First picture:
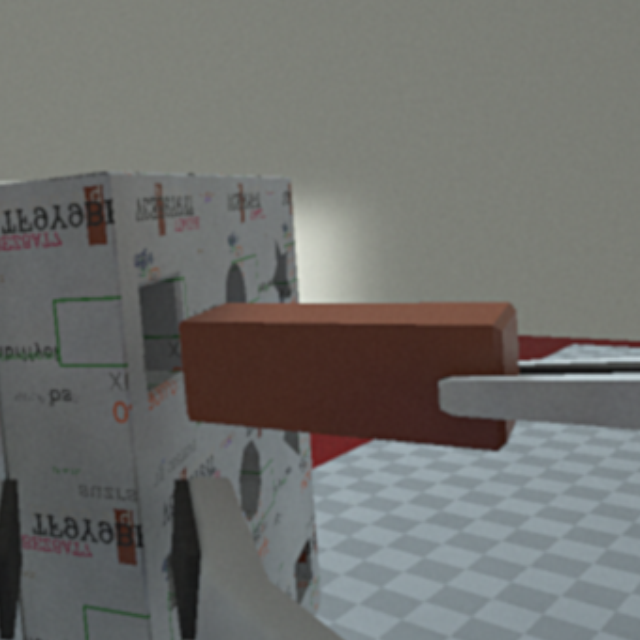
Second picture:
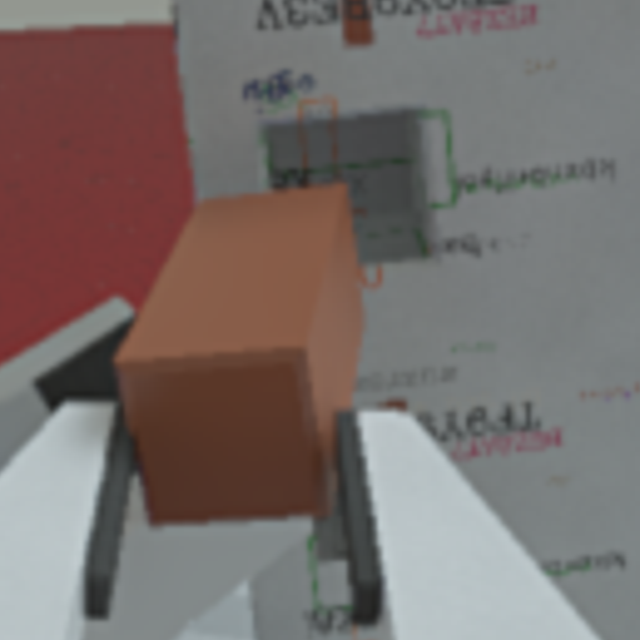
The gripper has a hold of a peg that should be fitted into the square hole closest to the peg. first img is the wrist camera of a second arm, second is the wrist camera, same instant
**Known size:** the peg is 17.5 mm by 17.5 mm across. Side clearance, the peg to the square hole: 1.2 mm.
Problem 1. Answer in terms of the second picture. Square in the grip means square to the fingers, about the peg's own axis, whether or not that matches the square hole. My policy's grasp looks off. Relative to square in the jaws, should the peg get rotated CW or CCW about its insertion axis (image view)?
CW
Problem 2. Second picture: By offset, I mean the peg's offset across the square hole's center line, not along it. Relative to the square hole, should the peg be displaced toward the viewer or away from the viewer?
Toward the viewer
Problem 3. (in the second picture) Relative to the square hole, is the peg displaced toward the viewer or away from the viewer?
Away from the viewer
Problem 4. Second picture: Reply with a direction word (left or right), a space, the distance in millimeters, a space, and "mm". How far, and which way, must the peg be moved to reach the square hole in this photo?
right 8.7 mm
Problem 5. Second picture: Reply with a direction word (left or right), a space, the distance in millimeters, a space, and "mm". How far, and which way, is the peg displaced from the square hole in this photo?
left 8.7 mm
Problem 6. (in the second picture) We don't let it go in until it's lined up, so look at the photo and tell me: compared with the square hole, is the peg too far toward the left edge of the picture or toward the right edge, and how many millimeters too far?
Toward the left edge, 8.7 mm
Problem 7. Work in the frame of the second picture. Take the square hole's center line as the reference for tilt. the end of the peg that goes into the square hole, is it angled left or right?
right
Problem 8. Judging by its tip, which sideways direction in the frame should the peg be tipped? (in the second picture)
Left
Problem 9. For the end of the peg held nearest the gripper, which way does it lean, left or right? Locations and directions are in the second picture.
left
